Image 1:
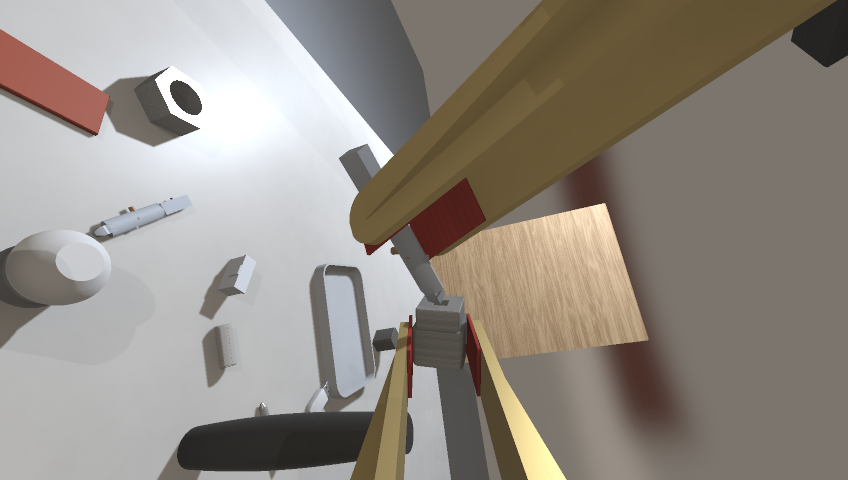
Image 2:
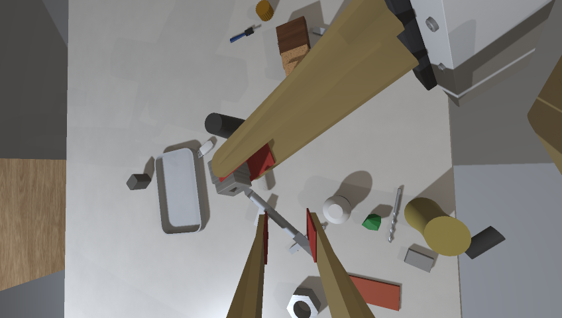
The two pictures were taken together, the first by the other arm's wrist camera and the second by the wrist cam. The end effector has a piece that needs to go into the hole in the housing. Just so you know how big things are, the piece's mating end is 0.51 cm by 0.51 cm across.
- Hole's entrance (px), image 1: [440, 302]
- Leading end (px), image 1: [439, 301]
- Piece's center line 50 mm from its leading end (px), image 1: [377, 194]
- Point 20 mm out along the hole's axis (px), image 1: [440, 256]
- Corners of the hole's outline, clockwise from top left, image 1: [435, 299], [449, 300], [446, 305], [432, 304]
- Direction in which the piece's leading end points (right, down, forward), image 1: [0.42, 0.78, 0.46]
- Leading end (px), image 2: [245, 188]
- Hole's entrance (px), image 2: [235, 189]
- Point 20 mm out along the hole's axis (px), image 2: [242, 217]
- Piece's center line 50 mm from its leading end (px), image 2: [304, 242]
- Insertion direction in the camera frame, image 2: [-0.34, -0.84, 0.42]
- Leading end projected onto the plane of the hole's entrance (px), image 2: [243, 184]
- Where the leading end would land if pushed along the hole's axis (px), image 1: [439, 310]
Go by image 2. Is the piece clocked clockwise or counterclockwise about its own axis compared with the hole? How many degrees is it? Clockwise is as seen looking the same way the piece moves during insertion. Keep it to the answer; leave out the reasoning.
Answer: Clockwise, 19.0°
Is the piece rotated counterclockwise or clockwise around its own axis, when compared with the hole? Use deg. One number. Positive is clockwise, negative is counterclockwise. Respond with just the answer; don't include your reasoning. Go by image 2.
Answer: 19.0
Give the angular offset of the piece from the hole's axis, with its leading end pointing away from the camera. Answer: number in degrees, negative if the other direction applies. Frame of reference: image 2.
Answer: -4.5
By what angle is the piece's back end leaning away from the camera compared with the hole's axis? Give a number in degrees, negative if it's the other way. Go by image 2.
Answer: 4.5
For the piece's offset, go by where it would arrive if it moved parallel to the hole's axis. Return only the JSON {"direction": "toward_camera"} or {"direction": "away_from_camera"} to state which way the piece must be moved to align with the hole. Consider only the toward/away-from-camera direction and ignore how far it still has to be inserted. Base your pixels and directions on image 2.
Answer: {"direction": "away_from_camera"}
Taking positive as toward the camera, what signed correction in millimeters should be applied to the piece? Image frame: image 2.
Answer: -5.2 mm
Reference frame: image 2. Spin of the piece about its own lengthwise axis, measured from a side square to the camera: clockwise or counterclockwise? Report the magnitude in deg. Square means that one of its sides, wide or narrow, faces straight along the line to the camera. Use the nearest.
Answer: Unclear from this view: probably between 9.0° clockwise and 49.0° counterclockwise. A closer look or another angle would help.
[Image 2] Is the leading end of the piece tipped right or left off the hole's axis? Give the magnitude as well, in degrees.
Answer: Left, 29.7°
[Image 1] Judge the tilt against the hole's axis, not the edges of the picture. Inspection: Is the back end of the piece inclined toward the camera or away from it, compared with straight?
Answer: The back end is inclined 19.8° toward the camera.
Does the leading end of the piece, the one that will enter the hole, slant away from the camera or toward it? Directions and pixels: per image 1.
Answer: away
